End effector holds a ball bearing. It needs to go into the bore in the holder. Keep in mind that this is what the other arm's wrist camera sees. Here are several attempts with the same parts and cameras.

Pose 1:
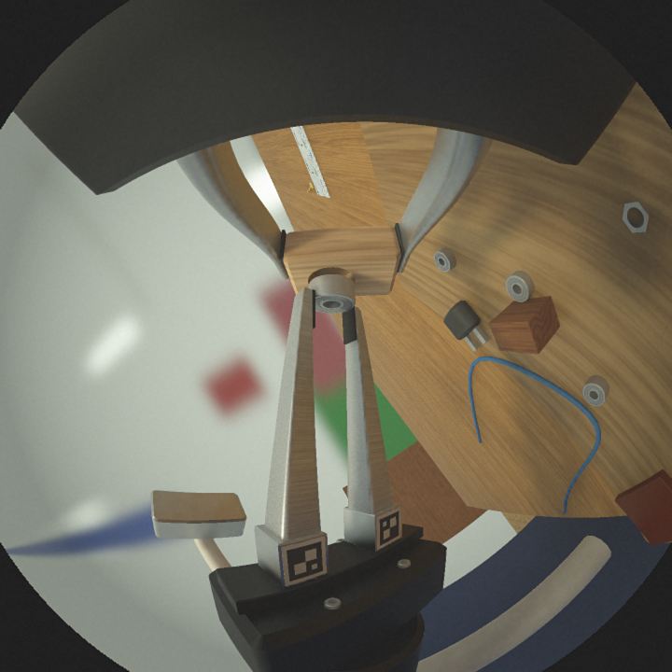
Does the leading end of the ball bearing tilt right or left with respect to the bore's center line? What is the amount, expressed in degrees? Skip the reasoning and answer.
right, 1 degree
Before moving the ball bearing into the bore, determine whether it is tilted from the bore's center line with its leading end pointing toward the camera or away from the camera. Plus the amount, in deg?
toward, 5 degrees
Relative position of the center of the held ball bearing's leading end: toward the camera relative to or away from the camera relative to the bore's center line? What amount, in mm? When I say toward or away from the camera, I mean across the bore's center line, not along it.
toward, 0.1 mm
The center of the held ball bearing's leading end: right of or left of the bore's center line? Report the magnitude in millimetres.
right, 0.1 mm
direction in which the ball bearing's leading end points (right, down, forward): [-0.01, -0.96, 0.29]

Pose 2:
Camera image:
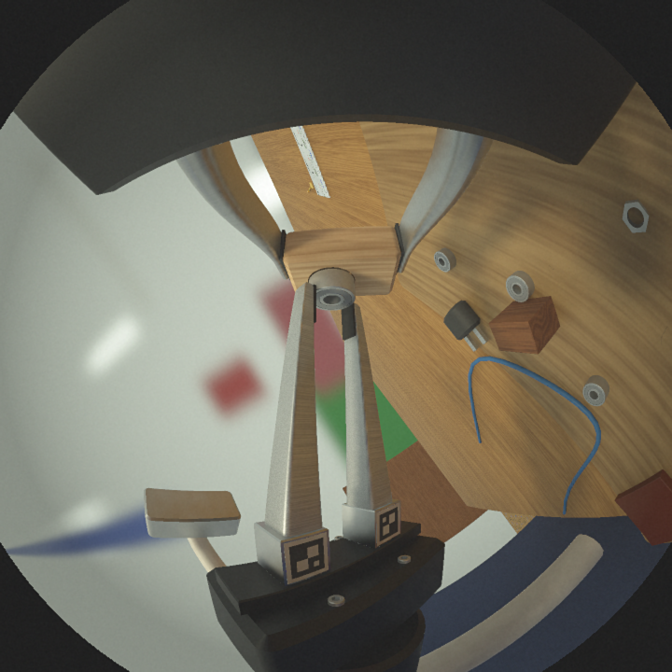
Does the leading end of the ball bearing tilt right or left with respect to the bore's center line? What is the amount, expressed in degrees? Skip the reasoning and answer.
0 degrees
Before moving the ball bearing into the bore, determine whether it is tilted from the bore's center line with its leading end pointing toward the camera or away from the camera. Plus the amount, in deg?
0 degrees
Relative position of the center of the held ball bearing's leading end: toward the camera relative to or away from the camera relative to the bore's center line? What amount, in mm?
0.0 mm
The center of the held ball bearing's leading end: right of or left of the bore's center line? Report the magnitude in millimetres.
0.0 mm
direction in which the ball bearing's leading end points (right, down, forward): [-0.03, -0.93, 0.37]

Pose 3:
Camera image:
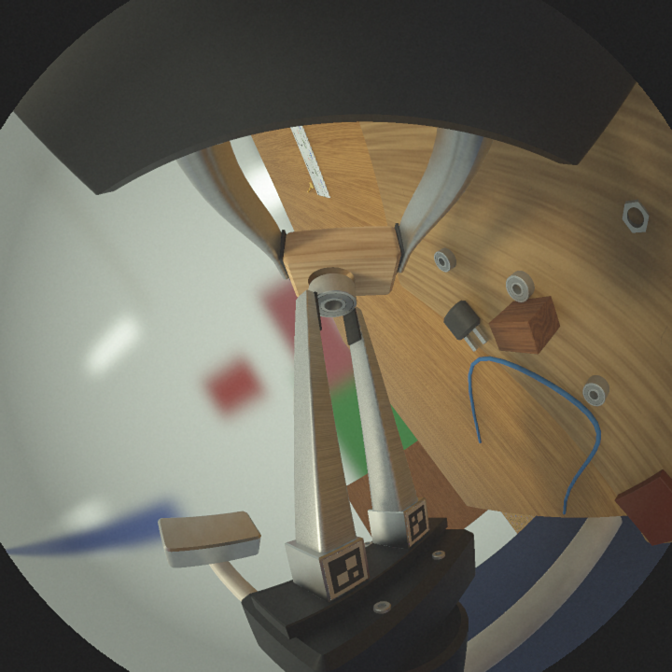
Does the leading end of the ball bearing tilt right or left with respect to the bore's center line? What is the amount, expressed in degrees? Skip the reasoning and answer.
left, 3 degrees
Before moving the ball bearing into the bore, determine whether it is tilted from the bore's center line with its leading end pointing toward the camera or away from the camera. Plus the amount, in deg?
away, 4 degrees
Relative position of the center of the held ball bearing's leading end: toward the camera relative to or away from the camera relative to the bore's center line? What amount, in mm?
0.0 mm
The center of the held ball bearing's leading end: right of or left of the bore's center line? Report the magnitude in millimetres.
0.0 mm
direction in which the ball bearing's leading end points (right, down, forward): [-0.09, -0.89, 0.44]

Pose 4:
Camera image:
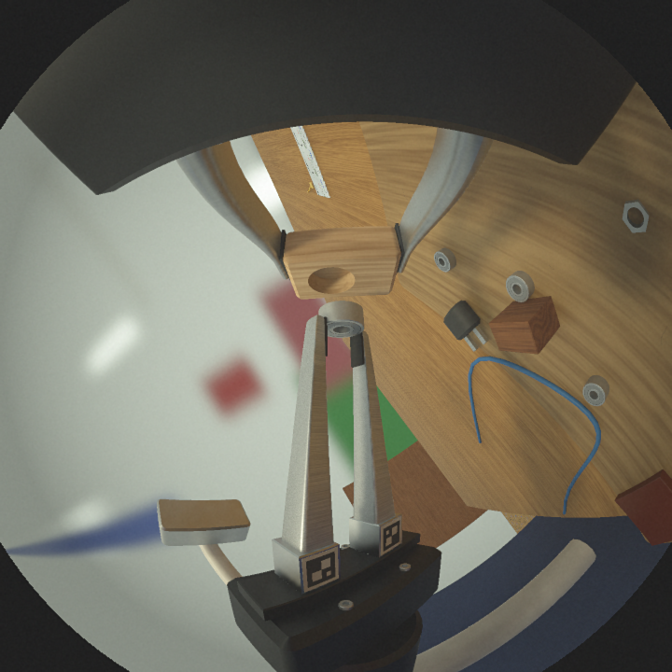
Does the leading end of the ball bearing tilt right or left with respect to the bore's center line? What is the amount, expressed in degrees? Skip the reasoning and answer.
right, 1 degree
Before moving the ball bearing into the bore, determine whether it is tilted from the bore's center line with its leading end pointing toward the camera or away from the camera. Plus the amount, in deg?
toward, 1 degree
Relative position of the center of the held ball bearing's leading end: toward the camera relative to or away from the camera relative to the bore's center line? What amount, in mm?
away, 8.2 mm
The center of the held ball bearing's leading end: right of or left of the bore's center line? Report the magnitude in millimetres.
right, 3.7 mm
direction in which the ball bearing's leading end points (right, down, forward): [-0.02, -0.93, 0.36]

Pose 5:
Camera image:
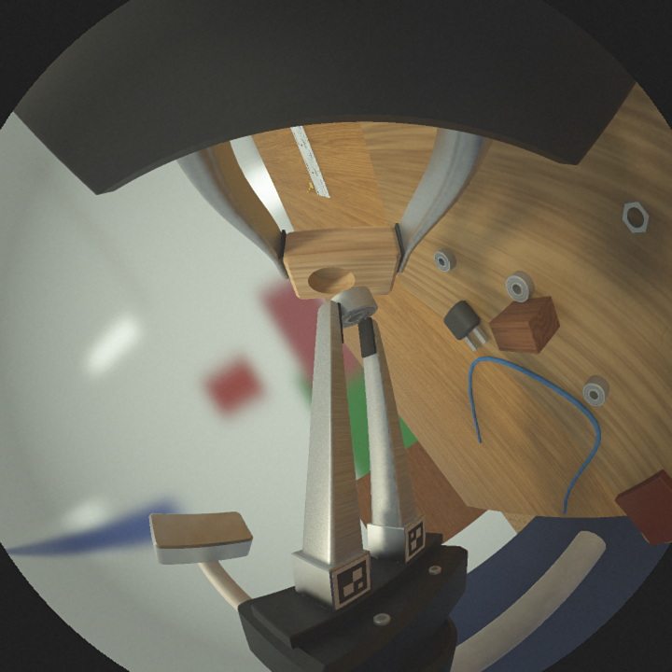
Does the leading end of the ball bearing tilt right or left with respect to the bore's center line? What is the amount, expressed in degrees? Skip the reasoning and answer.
left, 20 degrees
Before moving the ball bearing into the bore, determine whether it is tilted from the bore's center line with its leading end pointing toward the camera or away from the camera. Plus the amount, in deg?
toward, 6 degrees
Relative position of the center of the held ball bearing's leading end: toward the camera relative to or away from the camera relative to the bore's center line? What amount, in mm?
away, 0.5 mm
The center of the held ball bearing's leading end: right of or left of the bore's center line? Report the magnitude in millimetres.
right, 6.7 mm
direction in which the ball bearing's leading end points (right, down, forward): [-0.38, -0.89, 0.26]

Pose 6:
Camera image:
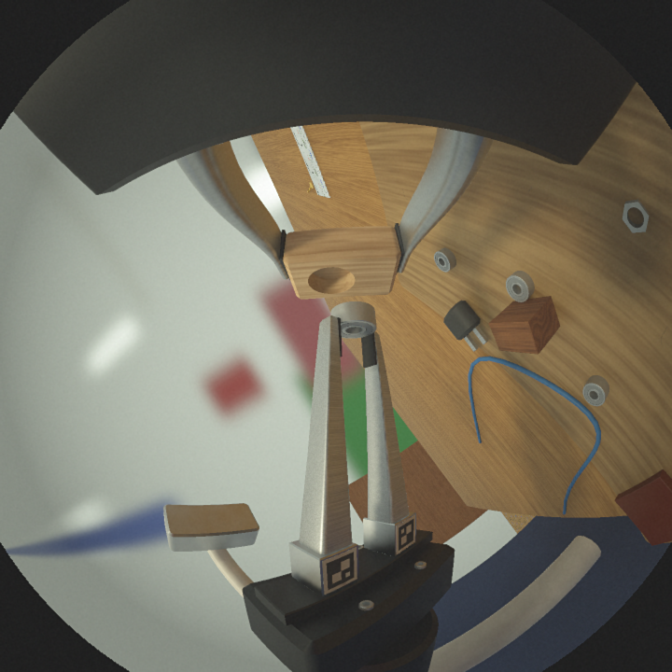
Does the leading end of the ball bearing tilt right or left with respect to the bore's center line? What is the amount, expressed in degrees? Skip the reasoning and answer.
0 degrees
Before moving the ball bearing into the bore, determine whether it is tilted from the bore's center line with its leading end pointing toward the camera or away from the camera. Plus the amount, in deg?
0 degrees
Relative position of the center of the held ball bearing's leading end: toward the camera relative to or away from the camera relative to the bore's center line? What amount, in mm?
away, 9.0 mm
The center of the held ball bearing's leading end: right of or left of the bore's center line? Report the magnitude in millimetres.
right, 8.7 mm
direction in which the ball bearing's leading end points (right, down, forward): [-0.04, -0.93, 0.37]
